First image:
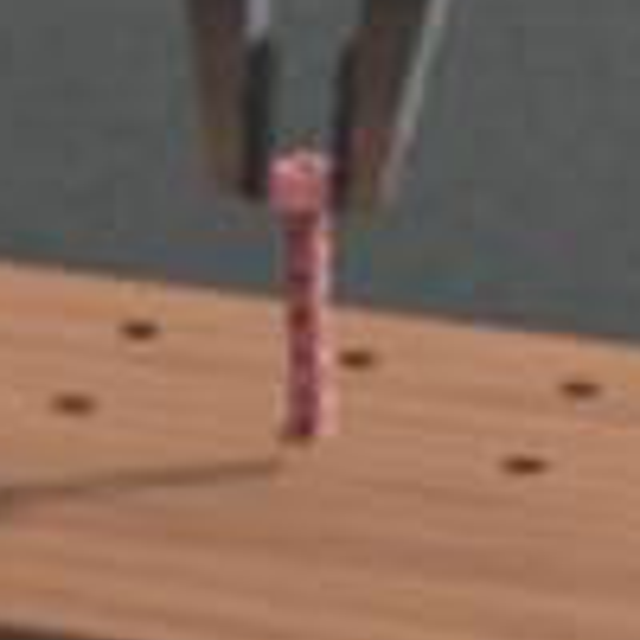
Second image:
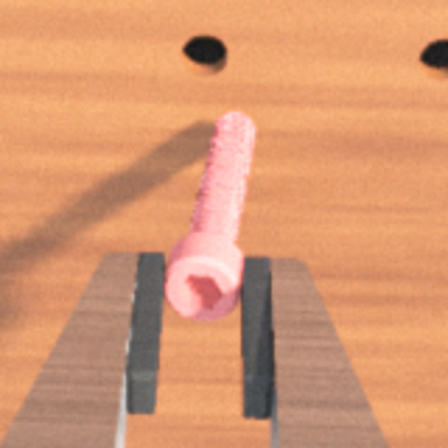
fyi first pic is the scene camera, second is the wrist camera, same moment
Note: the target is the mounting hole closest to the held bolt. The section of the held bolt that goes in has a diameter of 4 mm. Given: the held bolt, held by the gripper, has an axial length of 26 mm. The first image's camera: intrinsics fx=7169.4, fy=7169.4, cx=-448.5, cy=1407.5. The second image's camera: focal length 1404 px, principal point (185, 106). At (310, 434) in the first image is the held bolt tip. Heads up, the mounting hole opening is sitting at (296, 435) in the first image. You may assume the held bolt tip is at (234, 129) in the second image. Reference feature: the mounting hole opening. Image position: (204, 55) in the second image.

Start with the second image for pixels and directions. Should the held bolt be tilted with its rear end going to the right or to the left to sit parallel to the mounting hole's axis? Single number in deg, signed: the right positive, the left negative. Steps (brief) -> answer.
Tip at (234, 129)
20 mm back along its center line: (209, 250)
If it were straight, that would be at (234, 261)
The difference has a component of 25.3 px to the left
At about 12.28 px/mm, that's 25.3 / 12.28 = 2.1 mm
Its rear end leans asin(2.1 / 20) = 6° that way, so its tip points to the right
Final answer: 6
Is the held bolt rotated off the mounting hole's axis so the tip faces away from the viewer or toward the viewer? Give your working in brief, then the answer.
Tip at (234, 129)
20 mm back along its center line: (209, 250)
If it were straight, that would be at (234, 261)
The difference has a component of 9.0 px toward the viewer
At about 9.79 px/mm, that's 9.0 / 9.79 = 0.9 mm
Its rear end leans asin(0.9 / 20) = 3° that way, so its tip points away from the viewer
Final answer: Away
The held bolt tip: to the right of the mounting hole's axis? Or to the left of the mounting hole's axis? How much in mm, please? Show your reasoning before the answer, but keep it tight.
Tip at (234, 129), mounting hole at (204, 55)
Gap along the axis ≈ 2.7 mm
Pushed straight in, it lands at (235, 114)
Its miss has a component of 31.5 px to the right
Scale that way ≈ 10.62 px/mm
Offset = 31.5 / 10.62 = 3.0 mm
Final answer: 3.0 mm right
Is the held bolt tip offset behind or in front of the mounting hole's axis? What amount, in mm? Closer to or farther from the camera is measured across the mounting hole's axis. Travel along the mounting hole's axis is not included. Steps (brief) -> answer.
The second image: tip at (234, 129), mounting hole at (204, 55)
The first image: tip at (310, 434), mounting hole at (296, 435)
Let g be the gap along the axis, d the offset away from the second image's camera, and s the offset to the right in the second image
s ≈ 3.0 mm
In the second image it looks 6.8 mm out along the axis: 0.49 g + 0.87 d - 0.02 s = 6.8
In the first image it looks 0.1 mm out along the axis: 0.94 g - 0.34 d - 0.09 s = 0.1
Solving: g = 2.7 mm, d = 6.4 mm
Final answer: 6.4 mm behind
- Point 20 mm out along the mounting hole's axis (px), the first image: (308, 233)
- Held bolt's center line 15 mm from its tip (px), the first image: (305, 278)
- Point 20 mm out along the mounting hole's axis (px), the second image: (199, 177)
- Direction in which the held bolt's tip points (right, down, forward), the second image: [0.13, -0.48, 0.87]
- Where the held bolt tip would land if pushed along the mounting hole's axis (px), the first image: (308, 461)
